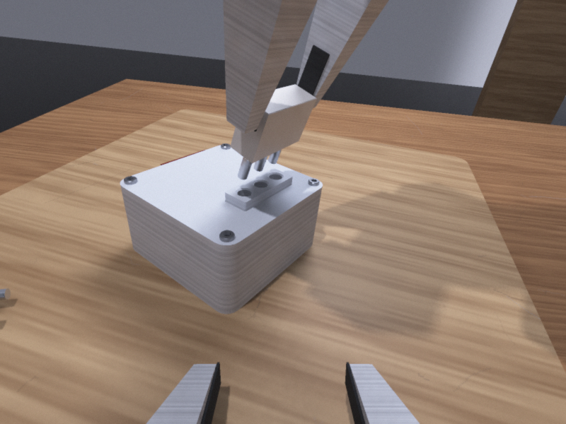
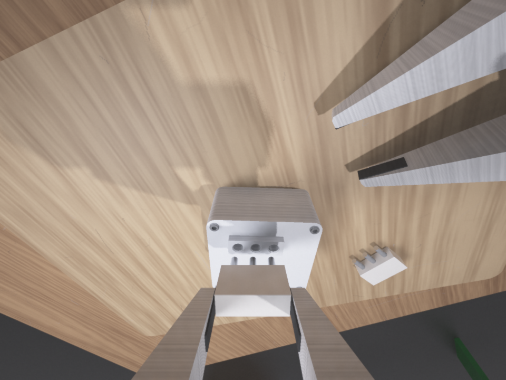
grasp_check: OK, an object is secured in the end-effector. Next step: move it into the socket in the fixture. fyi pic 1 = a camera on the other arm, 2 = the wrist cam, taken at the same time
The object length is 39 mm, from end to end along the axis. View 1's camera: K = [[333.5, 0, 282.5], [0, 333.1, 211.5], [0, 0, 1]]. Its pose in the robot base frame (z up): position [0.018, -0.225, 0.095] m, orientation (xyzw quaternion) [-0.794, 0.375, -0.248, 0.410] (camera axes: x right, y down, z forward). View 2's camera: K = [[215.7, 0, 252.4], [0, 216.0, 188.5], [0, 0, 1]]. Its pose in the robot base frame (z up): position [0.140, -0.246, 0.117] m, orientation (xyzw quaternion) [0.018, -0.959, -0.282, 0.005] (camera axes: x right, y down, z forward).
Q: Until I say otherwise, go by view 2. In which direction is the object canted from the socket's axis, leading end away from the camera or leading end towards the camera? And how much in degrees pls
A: 17° away
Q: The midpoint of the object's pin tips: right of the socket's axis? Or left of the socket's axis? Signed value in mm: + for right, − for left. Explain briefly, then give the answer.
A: Leading end at (252, 259), socket at (255, 248)
Gap along the axis ≈ 6.3 mm
Pushed straight in, it lands at (252, 252)
Its miss has a component of 3.1 px left
Scale that way ≈ 1.47 px/mm
Offset = 3.1 / 1.47 = 2.1 mm
Answer: -2.1
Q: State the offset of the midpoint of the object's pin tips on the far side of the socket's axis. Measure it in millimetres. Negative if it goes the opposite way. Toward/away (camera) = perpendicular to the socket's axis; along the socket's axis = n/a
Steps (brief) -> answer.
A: View 2: leading end at (252, 259), socket at (255, 248)
View 1: leading end at (258, 168), socket at (260, 183)
Let g be the gap along the axis, d the offset away from view 2's camera, and s the offset to the right in view 2
s ≈ -2.1 mm
In view 2 it looks 7.2 mm out along the axis: 0.74 g + 0.67 d + 0.01 s = 7.2
In view 1 it looks -1.8 mm across the axis (right is positive): -0.81 d - 0.58 s = -1.8
Solving: g = 6.4 mm, d = 3.7 mm
Answer: +3.7
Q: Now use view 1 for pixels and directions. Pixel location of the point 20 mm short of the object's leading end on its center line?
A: (270, 134)
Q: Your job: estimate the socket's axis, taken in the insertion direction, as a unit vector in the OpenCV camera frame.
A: [-0.09, 0.84, 0.54]
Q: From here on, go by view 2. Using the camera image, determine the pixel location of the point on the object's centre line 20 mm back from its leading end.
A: (252, 280)
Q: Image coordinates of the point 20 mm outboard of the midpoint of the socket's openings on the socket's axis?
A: (256, 274)
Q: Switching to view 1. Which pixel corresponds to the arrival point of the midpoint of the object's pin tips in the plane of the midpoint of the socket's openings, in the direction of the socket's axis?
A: (257, 179)
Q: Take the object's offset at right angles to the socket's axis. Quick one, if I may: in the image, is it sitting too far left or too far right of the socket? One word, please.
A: left
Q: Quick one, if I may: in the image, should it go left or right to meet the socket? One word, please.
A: right
